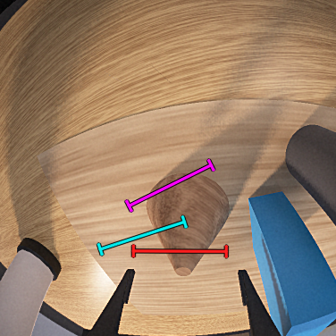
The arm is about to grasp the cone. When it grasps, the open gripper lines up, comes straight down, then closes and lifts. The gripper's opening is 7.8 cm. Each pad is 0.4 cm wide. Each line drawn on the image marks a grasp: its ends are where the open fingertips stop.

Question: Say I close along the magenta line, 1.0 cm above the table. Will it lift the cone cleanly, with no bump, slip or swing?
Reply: No.
